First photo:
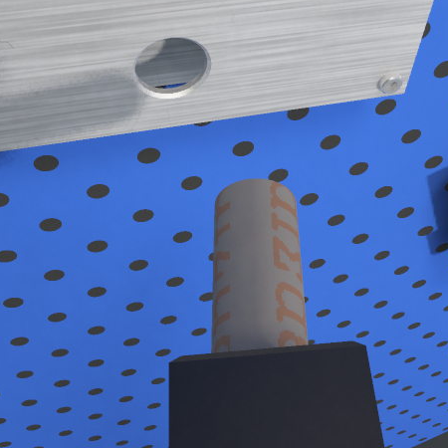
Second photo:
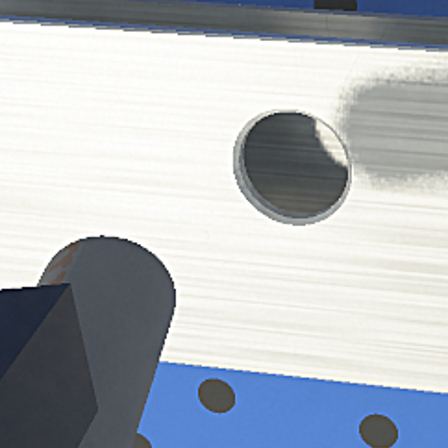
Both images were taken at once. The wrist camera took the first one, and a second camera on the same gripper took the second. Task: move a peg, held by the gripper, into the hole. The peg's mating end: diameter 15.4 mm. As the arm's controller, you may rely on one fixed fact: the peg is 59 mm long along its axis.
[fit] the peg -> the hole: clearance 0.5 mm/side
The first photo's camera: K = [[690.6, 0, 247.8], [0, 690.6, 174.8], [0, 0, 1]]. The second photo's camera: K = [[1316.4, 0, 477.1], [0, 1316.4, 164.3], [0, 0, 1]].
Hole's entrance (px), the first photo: x=172, y=69
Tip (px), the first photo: x=255, y=206
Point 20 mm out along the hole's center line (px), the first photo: x=189, y=133
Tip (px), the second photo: x=108, y=294
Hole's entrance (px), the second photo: x=291, y=167
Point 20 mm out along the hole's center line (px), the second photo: x=242, y=220
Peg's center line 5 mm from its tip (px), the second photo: x=99, y=317
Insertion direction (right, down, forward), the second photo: [0.19, -0.34, 0.92]
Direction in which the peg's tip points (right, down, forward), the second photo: [-0.05, -0.41, 0.91]
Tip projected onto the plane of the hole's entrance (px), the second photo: x=237, y=170
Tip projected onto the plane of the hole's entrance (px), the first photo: x=208, y=60

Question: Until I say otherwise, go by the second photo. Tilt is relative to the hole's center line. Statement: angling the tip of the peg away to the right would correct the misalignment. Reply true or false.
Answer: true

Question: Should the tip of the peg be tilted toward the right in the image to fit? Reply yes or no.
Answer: yes

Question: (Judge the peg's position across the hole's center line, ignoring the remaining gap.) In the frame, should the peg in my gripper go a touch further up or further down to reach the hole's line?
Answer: up

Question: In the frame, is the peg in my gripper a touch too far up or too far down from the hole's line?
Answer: down

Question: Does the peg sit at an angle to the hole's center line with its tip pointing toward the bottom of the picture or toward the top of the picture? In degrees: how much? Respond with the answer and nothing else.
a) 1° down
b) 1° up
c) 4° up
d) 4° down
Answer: c

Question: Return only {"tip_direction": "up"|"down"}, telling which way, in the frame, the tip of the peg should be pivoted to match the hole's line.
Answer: {"tip_direction": "down"}
